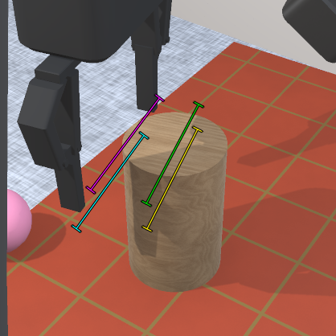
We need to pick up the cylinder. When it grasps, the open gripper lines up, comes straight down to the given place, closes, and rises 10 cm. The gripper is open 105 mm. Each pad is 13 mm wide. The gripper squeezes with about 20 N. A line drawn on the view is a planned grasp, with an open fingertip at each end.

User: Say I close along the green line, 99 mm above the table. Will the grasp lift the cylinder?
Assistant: Yes.
